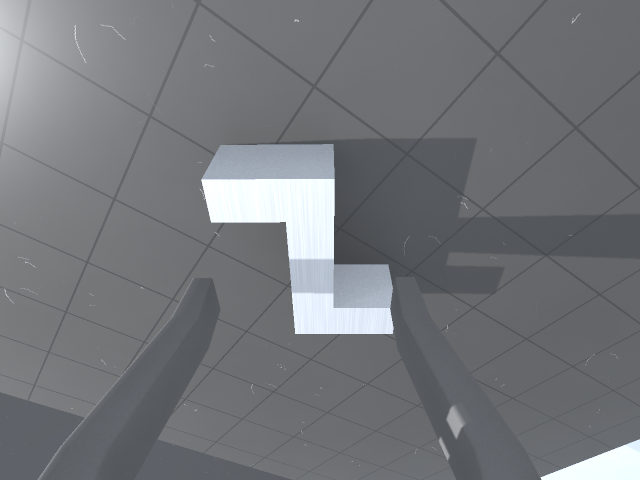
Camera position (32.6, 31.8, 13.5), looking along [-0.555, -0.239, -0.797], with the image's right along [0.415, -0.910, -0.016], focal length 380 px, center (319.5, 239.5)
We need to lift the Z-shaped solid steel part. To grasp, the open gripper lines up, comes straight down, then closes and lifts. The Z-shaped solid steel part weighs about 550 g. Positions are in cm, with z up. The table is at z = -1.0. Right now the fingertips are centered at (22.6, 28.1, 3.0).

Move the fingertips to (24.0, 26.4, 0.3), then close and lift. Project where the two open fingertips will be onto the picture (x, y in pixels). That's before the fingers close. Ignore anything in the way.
(277, 243) and (434, 242)

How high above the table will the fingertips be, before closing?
1.3 cm

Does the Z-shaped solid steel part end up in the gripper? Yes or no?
Yes
